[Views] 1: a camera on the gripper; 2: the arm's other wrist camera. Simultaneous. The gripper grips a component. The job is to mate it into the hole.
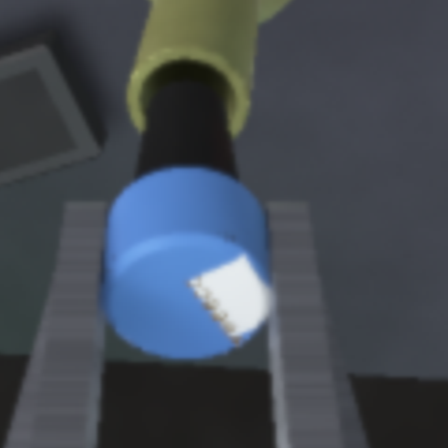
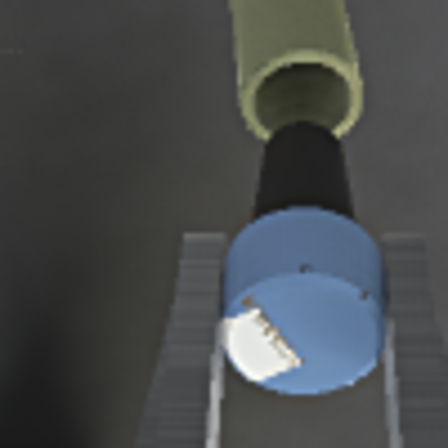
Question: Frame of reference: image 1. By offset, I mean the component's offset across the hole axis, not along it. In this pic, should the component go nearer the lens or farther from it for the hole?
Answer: Farther

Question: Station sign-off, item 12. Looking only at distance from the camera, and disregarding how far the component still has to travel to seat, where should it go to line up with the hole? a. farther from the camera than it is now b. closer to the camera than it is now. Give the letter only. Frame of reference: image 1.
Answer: a

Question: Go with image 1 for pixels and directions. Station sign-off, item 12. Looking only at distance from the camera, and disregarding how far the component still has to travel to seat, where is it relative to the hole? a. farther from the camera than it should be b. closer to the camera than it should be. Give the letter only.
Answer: b

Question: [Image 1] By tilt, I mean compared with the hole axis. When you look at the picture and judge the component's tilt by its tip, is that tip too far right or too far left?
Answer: The tip is too far left.

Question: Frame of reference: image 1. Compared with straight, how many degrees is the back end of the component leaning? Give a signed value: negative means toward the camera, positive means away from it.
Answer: +4°

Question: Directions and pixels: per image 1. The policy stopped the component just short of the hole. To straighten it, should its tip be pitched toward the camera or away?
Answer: Its tip should be pitched away from the camera.

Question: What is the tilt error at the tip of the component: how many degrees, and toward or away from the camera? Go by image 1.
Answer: 4° toward the camera
